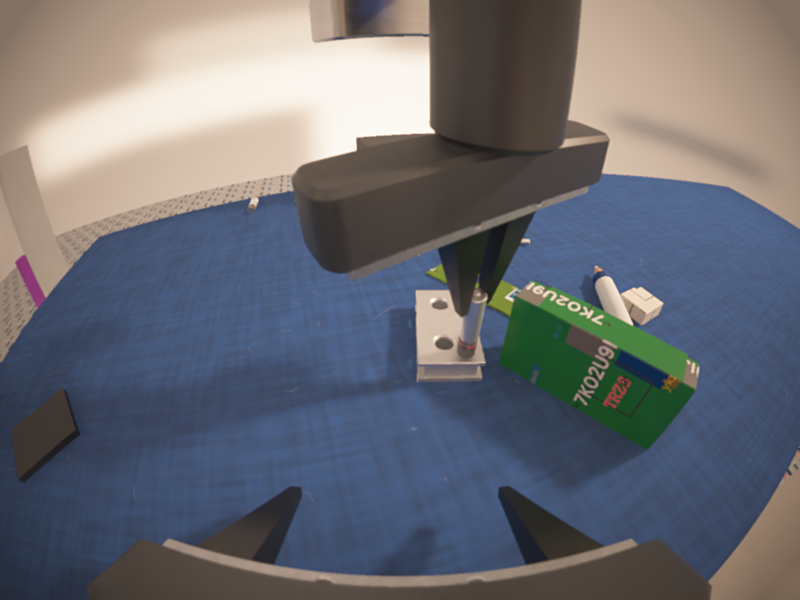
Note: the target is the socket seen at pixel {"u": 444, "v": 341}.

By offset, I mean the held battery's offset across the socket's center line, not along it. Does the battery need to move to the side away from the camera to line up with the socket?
Yes

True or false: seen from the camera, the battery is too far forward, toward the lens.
True

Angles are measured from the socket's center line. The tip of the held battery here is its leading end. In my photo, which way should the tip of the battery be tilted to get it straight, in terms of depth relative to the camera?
Toward the camera

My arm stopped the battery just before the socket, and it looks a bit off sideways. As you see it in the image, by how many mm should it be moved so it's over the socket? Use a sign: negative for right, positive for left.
+12.9 mm

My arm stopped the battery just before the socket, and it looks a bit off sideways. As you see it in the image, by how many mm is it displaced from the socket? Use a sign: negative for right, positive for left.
-12.9 mm
